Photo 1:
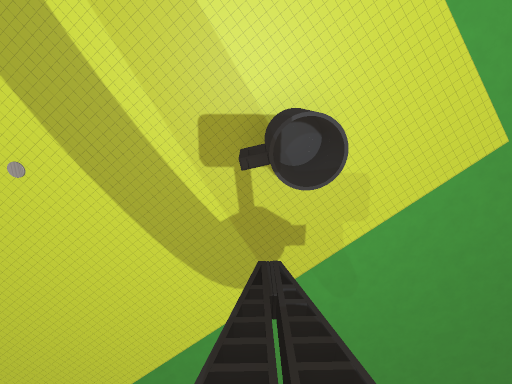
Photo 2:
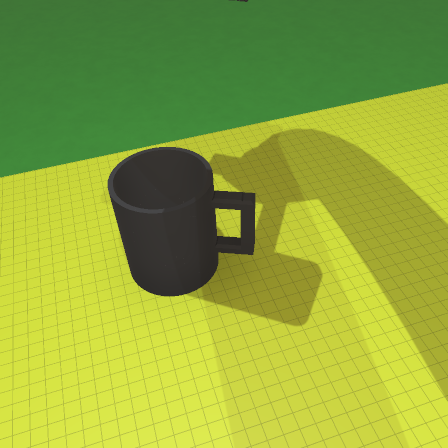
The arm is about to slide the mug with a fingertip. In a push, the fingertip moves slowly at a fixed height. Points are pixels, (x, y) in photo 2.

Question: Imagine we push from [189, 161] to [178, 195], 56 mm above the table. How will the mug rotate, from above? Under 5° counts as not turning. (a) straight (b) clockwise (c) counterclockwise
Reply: a
